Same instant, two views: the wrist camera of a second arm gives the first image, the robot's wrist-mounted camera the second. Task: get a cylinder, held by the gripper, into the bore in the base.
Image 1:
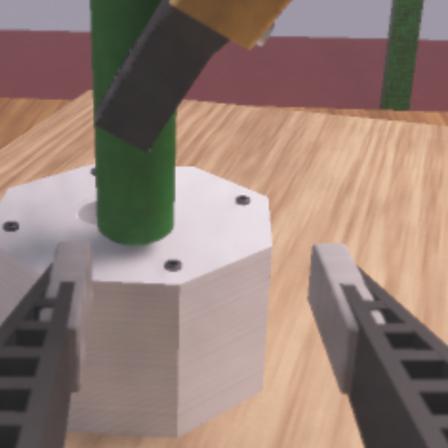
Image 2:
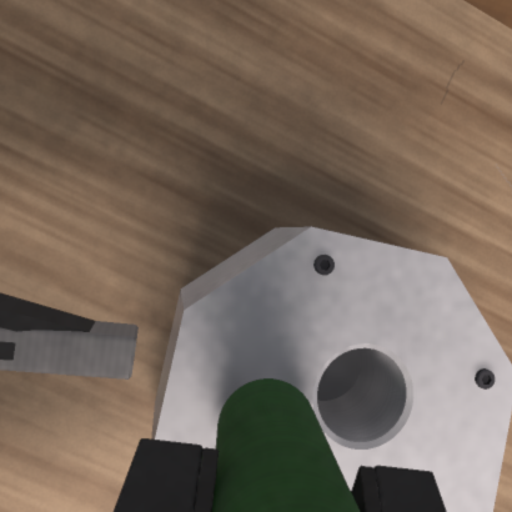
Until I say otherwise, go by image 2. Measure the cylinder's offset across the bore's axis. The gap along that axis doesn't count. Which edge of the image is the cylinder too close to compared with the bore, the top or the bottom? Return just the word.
bottom
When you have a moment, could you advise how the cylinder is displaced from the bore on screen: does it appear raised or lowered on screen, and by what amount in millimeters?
Lowered, 3.5 mm
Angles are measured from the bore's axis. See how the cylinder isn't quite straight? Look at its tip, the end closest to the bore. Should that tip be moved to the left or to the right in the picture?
Left
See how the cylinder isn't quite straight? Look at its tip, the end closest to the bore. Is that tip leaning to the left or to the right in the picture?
Right
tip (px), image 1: x=135, y=228
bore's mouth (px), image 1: x=113, y=209
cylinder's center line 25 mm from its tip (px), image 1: x=135, y=130
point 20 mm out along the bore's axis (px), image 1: x=112, y=135
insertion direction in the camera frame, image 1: [0.00, 0.91, 0.43]
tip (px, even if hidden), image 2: x=266, y=426
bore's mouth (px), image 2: x=364, y=396
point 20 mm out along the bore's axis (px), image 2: x=402, y=429
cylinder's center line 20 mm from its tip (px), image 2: x=273, y=467
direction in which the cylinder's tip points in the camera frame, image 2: [-0.08, 0.04, 1.00]
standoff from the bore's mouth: 3.9 mm
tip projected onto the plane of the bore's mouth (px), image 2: x=263, y=419
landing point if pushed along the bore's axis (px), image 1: x=135, y=242
